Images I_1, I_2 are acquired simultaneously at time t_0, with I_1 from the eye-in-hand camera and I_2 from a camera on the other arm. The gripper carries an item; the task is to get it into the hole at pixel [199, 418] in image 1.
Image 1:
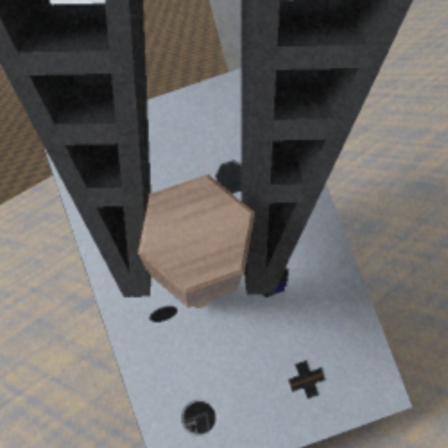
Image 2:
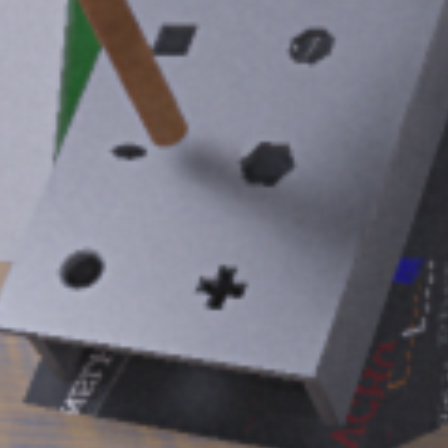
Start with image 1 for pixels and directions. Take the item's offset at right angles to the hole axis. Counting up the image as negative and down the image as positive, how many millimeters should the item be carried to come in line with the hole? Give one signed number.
+25.9 mm
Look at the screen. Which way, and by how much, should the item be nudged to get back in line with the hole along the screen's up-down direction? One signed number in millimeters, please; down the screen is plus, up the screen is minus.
+25.9 mm
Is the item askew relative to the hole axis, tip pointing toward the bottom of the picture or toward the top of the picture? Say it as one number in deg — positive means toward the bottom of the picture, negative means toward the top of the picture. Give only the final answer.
0
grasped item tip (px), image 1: (198, 292)
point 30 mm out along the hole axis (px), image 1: (199, 427)
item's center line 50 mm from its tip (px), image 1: (197, 257)
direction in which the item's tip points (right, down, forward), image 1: [0.01, 0.13, 0.99]
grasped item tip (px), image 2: (168, 131)
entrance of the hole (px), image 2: (82, 269)
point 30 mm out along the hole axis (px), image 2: (16, 166)
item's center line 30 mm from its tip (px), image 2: (110, 16)
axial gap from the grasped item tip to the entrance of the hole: 5.1 mm
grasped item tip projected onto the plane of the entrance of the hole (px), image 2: (177, 149)
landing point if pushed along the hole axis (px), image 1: (198, 295)
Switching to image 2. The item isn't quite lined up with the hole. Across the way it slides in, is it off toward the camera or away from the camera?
away
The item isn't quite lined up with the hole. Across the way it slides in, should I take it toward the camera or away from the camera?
toward
